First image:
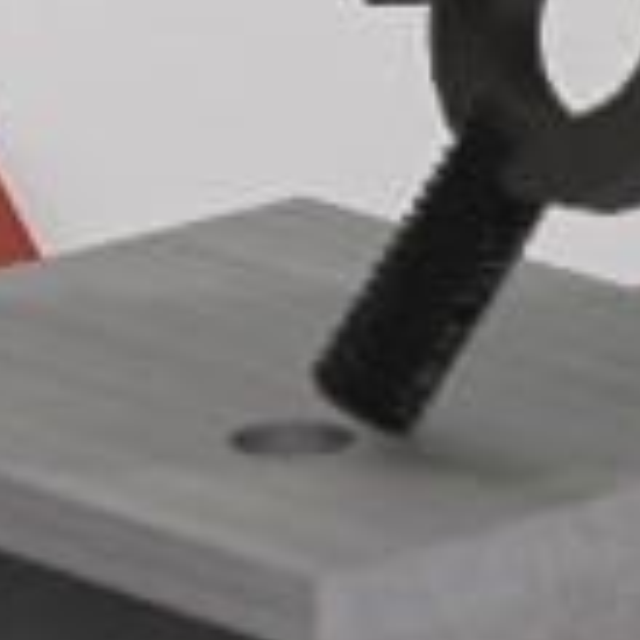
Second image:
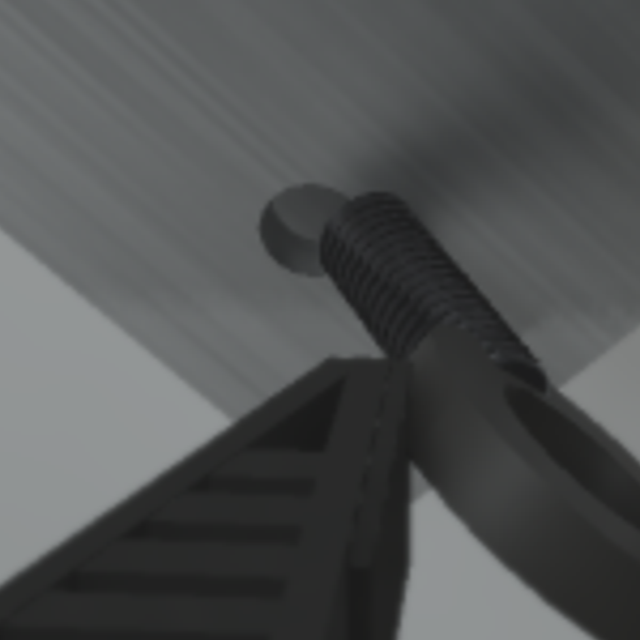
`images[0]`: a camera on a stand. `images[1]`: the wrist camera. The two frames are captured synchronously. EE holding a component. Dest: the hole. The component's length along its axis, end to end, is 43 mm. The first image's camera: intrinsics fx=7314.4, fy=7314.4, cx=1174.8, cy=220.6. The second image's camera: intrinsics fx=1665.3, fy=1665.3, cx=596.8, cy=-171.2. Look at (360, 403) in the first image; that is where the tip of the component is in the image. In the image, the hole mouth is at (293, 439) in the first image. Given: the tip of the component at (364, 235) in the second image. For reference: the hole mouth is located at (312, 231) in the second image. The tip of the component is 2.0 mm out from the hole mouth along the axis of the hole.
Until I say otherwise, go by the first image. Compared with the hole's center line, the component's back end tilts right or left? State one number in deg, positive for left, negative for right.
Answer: -31
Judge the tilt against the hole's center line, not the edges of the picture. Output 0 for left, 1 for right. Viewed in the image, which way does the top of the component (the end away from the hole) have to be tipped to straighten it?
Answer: 0
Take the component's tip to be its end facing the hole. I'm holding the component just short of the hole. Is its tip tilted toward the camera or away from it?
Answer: Away from the camera.
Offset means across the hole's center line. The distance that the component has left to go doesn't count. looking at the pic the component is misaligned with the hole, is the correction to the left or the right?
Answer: to the left
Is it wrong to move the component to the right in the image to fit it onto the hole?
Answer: Yes
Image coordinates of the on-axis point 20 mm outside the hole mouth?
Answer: (282, 137)
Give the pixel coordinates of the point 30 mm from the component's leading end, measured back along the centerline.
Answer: (595, 17)
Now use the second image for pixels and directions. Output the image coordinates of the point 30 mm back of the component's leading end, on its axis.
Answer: (560, 489)
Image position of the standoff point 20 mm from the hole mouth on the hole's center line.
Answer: (261, 399)
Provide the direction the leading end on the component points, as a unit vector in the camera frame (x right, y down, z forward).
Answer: [-0.51, -0.33, 0.79]
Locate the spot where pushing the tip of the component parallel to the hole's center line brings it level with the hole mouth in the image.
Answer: (368, 220)
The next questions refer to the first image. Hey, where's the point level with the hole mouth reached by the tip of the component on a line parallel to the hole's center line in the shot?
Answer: (361, 433)
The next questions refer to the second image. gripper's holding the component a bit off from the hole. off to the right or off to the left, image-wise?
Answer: to the right
